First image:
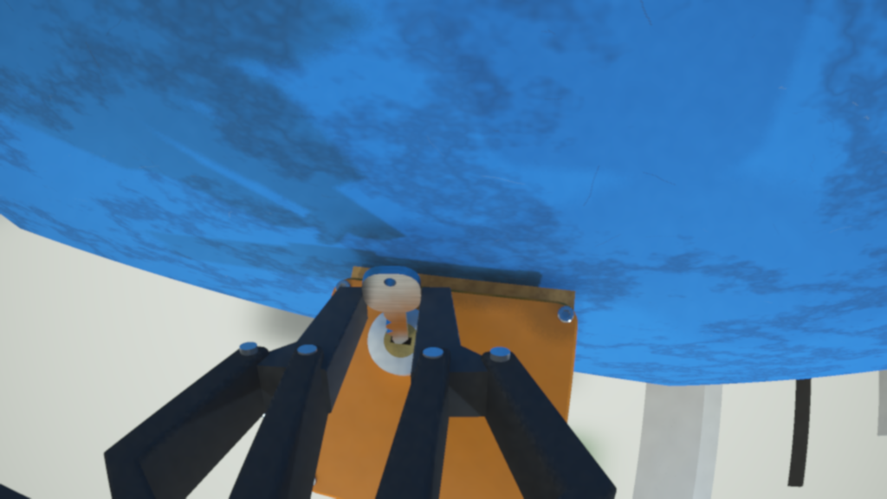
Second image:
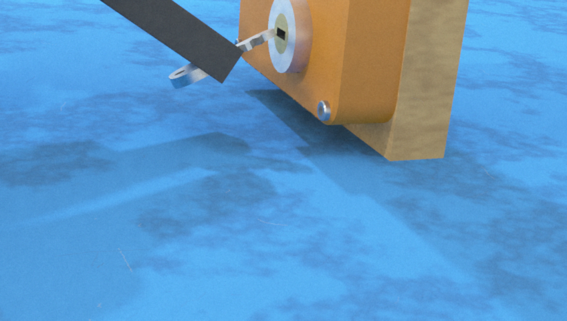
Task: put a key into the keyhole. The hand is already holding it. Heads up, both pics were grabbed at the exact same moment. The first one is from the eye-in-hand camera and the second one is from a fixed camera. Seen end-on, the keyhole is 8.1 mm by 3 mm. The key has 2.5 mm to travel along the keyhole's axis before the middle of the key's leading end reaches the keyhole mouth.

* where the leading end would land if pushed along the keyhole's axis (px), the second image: (281, 31)
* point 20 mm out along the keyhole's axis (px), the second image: (224, 33)
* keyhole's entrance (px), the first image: (401, 340)
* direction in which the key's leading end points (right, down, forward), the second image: [0.88, -0.46, 0.13]
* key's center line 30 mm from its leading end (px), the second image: (194, 71)
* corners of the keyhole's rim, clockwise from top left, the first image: (391, 334), (412, 337), (410, 345), (390, 342)
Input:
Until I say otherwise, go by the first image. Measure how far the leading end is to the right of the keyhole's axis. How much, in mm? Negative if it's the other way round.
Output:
-0.4
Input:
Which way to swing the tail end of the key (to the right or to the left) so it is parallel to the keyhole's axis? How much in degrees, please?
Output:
left, 6 degrees
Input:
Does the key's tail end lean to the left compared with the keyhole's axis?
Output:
no
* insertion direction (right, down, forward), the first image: [0.12, 0.33, 0.93]
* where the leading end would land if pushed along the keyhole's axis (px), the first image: (400, 341)
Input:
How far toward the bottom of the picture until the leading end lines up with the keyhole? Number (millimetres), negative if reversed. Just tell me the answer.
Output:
-0.7
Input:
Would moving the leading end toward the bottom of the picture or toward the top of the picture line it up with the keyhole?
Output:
up
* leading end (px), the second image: (274, 31)
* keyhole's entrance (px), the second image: (281, 33)
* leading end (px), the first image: (398, 340)
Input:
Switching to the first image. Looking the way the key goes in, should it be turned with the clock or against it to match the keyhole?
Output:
With it
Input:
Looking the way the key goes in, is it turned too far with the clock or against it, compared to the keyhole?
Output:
Against it
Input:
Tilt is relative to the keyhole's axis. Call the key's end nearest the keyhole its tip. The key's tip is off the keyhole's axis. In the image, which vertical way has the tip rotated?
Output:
Down
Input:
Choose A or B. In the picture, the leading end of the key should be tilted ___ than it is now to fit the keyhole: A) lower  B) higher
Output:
B
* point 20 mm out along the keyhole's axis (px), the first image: (388, 331)
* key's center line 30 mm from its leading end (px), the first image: (391, 288)
